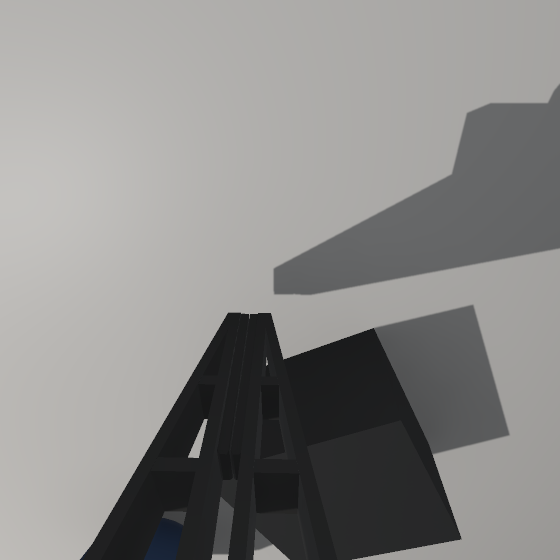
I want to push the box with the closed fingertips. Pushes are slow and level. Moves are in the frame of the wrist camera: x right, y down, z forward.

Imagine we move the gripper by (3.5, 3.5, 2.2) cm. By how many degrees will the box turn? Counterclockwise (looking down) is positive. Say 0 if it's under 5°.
-27
